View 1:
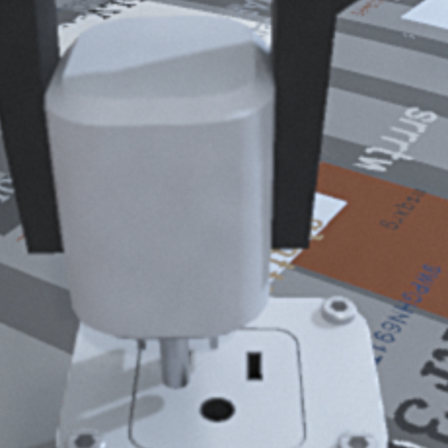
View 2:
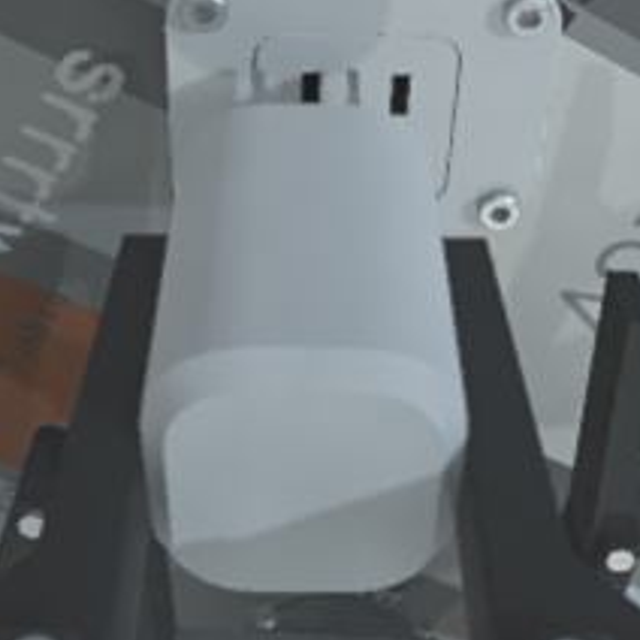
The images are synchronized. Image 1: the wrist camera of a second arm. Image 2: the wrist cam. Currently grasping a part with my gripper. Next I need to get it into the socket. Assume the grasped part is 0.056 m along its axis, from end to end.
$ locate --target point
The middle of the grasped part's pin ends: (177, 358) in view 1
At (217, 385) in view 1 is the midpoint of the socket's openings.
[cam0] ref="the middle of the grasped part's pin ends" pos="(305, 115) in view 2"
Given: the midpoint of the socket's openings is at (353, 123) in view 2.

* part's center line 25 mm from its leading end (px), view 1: (170, 238)
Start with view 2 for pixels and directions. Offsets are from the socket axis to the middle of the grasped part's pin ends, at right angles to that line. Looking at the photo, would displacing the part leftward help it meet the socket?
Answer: No
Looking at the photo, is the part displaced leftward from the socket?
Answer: Yes
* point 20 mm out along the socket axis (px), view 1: (217, 293)
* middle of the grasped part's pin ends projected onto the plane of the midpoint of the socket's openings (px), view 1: (178, 370)
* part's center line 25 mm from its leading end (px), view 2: (304, 250)
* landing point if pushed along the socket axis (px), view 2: (305, 102)
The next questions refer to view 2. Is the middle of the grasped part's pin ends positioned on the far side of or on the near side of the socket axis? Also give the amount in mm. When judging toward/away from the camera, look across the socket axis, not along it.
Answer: near side, 4.2 mm
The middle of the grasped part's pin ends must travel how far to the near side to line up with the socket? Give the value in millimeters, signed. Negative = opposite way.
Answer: -4.2
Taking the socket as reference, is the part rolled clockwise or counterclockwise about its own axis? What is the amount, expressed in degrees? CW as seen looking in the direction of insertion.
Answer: counterclockwise, 1.0°
